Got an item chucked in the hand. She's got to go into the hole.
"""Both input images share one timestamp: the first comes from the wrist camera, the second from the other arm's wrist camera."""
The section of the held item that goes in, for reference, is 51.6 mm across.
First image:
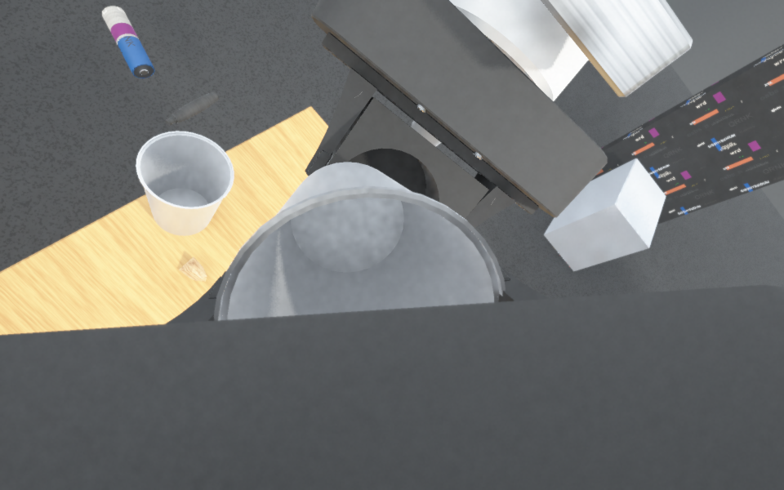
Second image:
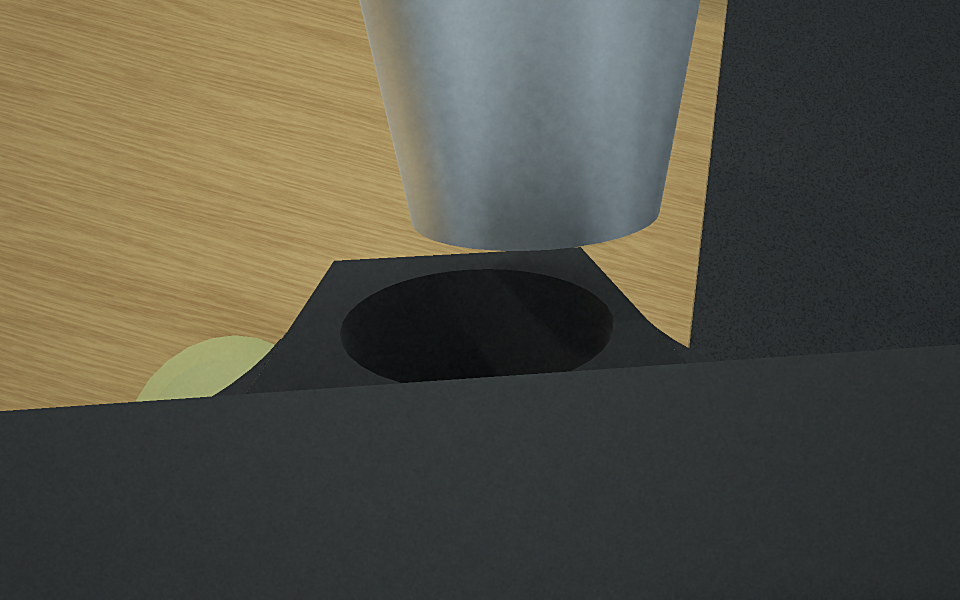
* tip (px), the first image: (348, 220)
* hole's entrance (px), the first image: (384, 205)
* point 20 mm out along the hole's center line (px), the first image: (388, 218)
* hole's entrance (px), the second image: (476, 314)
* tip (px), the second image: (531, 210)
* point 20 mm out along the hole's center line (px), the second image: (472, 219)
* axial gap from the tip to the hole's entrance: 18.5 mm
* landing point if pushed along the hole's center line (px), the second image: (531, 289)
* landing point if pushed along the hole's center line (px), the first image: (348, 209)
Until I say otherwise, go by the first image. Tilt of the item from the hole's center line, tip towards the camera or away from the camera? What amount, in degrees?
0 degrees
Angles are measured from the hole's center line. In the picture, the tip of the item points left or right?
left
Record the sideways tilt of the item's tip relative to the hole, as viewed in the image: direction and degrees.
Left, 3°
